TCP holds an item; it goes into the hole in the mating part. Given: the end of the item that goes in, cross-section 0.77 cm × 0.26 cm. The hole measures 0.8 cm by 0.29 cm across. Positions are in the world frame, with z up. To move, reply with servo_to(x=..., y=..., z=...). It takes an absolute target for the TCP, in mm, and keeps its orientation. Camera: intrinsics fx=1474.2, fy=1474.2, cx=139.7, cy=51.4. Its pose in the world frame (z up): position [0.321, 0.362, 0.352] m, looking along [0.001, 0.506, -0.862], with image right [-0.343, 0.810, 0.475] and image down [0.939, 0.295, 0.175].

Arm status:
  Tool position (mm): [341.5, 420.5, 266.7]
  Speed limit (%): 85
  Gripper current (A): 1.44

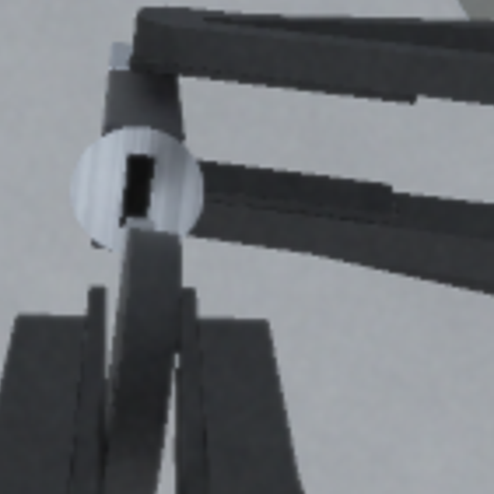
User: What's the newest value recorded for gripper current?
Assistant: 1.44 A
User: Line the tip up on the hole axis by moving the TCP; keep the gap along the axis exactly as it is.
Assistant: servo_to(x=339.5, y=419.8, z=266.8)
